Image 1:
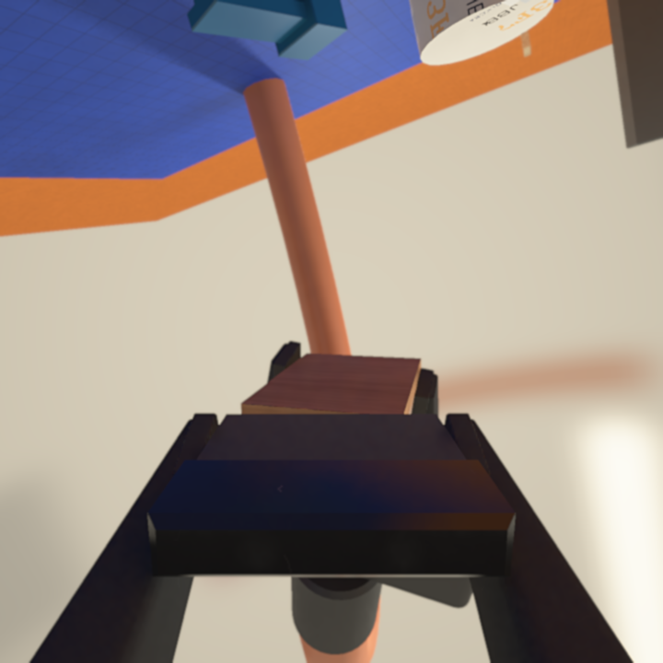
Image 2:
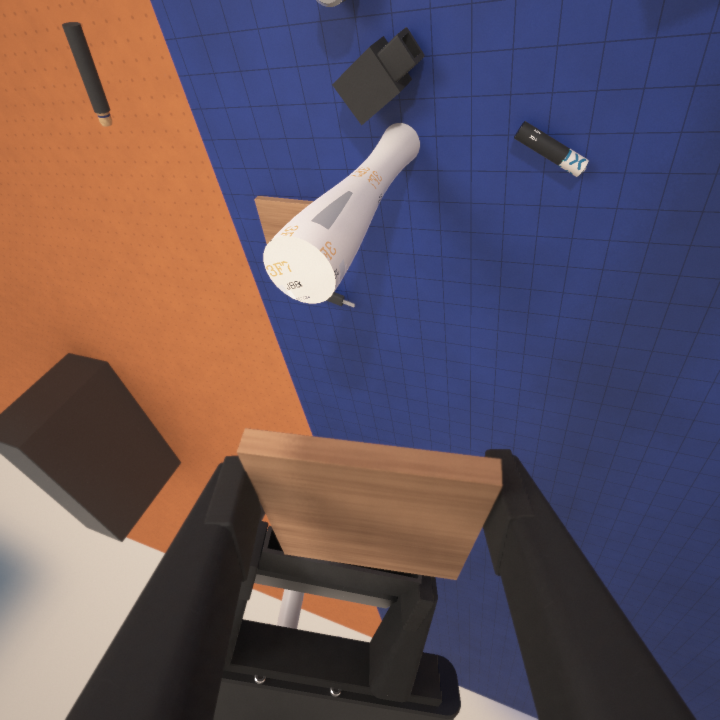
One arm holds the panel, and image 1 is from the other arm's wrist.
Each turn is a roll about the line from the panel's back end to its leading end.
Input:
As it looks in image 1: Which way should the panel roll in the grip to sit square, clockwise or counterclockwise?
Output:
clockwise
